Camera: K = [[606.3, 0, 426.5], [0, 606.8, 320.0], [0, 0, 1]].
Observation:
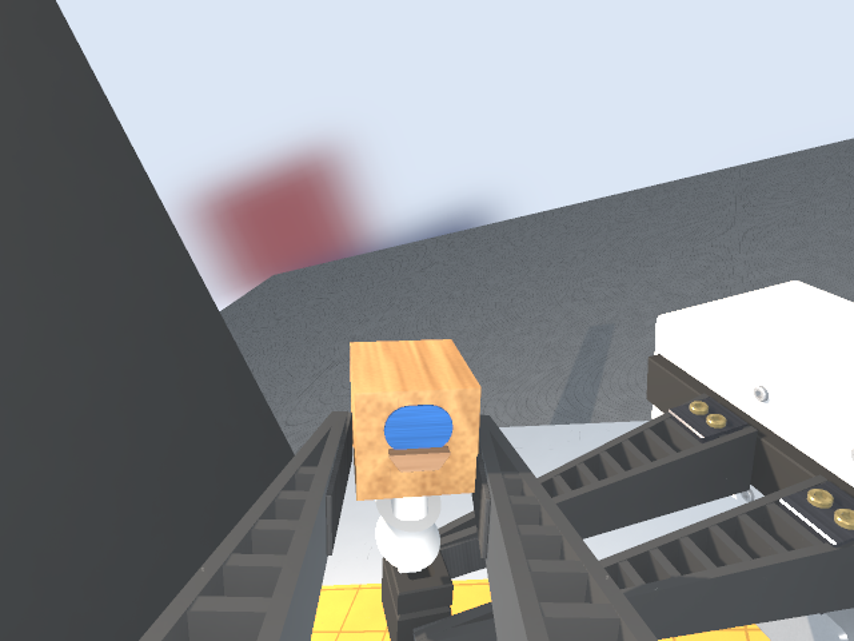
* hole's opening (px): (416, 557)
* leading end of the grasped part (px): (407, 555)
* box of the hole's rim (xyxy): [397, 536, 436, 580]
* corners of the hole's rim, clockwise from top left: (397, 540), (422, 536), (436, 575), (409, 580)
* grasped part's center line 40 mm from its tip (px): (408, 396)
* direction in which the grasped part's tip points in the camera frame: [-0.02, 0.96, 0.27]
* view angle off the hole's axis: 46°
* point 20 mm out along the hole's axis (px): (418, 492)
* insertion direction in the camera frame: [-0.03, 0.92, 0.39]
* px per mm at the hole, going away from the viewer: 3.0
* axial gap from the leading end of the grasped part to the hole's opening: 0.75 cm
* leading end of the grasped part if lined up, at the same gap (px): (417, 533)
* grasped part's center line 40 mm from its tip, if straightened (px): (411, 407)
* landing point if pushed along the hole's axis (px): (406, 580)
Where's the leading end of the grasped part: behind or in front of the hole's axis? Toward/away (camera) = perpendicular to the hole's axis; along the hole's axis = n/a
in front
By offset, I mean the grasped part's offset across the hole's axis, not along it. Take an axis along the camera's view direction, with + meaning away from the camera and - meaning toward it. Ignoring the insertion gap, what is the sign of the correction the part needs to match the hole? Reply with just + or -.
+
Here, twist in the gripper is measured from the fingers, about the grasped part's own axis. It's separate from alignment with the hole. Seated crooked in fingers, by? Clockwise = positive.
-8°
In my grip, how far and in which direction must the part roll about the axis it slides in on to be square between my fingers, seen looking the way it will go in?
8° clockwise
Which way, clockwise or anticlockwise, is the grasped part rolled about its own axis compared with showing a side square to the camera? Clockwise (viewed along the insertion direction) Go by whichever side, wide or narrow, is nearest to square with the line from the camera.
anticlockwise
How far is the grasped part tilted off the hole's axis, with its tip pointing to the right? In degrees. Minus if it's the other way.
1
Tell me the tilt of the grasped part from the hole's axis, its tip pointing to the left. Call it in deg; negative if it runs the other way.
-1
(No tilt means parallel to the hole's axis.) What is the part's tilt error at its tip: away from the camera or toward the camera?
The tip is off by 7° toward the camera.
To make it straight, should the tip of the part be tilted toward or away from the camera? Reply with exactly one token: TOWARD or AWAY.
AWAY
